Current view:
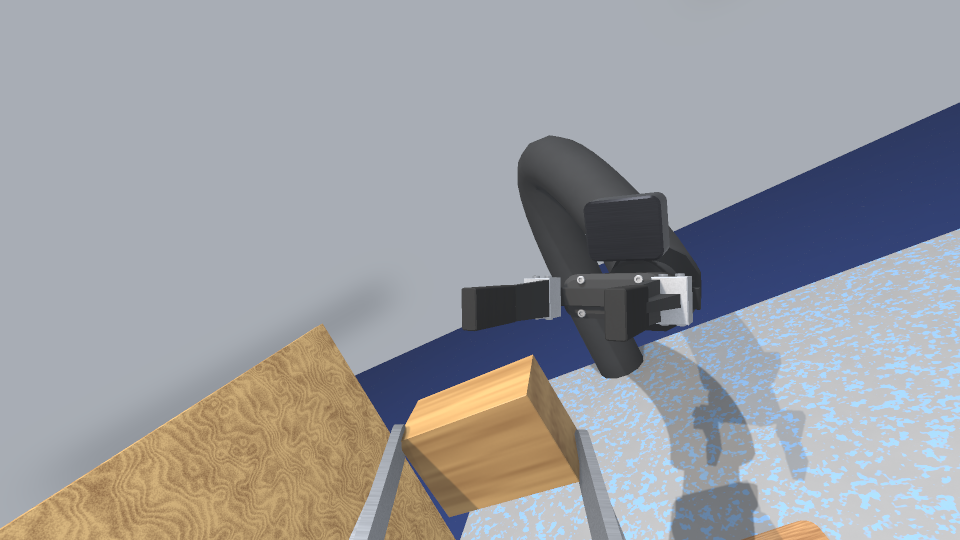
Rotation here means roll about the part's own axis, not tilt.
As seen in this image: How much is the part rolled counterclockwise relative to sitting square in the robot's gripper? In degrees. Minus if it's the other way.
31.0
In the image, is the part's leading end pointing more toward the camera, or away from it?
away
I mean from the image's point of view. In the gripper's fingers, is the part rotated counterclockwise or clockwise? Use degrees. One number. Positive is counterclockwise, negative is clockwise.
31.0
